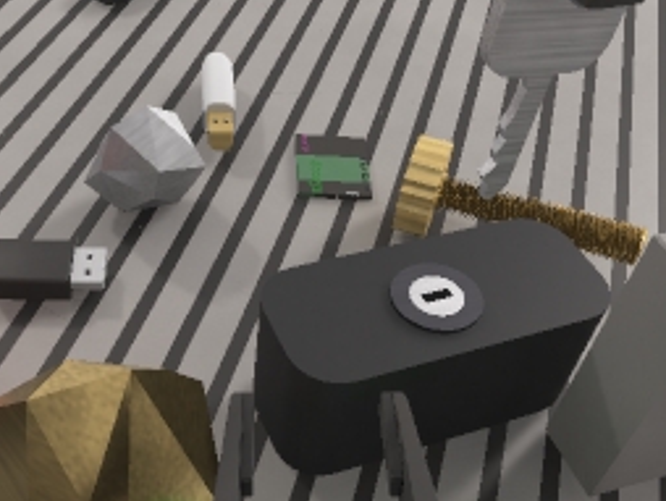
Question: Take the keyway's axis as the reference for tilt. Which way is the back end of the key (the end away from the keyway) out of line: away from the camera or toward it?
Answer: Away from the camera
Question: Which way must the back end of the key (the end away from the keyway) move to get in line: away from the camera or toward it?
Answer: Toward it
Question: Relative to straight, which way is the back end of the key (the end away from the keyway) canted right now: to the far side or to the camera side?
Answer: Far side
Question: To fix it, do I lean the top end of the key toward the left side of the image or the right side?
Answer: Left side
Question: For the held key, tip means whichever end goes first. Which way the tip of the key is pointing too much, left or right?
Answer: It points too much to the left.
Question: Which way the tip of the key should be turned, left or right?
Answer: It should be turned to the right.
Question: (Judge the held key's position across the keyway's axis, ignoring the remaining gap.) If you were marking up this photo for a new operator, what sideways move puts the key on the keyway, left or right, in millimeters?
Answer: Left, 3.1 mm
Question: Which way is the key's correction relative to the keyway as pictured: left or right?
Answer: Left
